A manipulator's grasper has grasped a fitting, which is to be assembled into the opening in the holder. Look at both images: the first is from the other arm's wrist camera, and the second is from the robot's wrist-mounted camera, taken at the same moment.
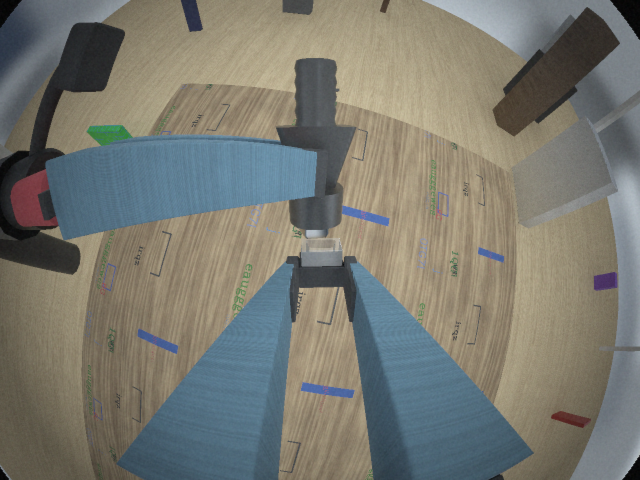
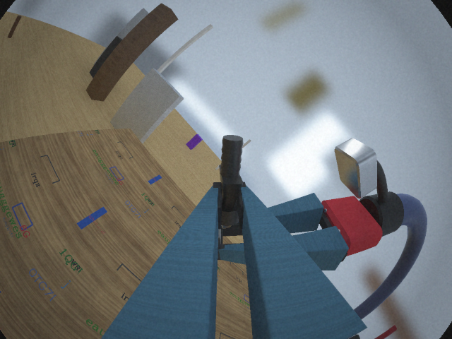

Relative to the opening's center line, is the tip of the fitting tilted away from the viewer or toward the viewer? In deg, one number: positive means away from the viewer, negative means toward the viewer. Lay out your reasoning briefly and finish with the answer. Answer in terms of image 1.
If it were straight, the fitting would be seen about 64° from end-on
It's seen about 60° from end-on
Its back end leans 64 - 60 = 4° toward the viewer, so its tip points away from the viewer
=> +4
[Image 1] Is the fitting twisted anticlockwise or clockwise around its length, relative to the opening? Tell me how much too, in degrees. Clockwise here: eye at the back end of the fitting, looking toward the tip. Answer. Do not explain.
Anticlockwise, 8°
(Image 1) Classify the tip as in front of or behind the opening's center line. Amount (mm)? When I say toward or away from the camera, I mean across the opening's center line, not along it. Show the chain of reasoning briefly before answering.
Image 1: tip at (315, 234), opening at (321, 243)
Image 2: tip at (225, 223), opening at (213, 229)
Let g be the gap along the axis, d the offset away from image 1's camera, and s the offset to the right in image 1
s ≈ -3.0 mm
In image 1 it looks 4.5 mm out along the axis: 0.88 g + 0.47 d + 0.01 s = 4.5
In image 2 it looks 11.8 mm across the axis (right is positive): -0.99 d + 0.16 s = 11.8
Solving: g = 11.8 mm, d = -12.4 mm
=> In front, 12.4 mm
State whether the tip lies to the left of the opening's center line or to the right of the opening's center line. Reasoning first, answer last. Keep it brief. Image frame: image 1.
Tip at (315, 234), opening at (321, 243)
Gap along the axis ≈ 11.6 mm
Pushed straight in, it lands at (315, 255)
Its miss has a component of 5.7 px to the left
Scale that way ≈ 1.89 px/mm
Offset = 5.7 / 1.89 = 3.0 mm
=> Left
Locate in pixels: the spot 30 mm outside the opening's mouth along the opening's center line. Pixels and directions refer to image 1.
(321, 190)
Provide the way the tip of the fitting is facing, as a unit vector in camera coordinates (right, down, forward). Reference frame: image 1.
[0.00, 0.84, 0.55]
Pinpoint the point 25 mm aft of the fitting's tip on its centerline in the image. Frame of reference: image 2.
(227, 201)
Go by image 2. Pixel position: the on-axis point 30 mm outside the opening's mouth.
(211, 205)
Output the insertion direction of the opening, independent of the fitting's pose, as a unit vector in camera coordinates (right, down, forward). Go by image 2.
[0.02, 0.89, 0.46]
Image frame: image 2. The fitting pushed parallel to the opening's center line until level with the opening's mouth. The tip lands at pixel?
(225, 232)
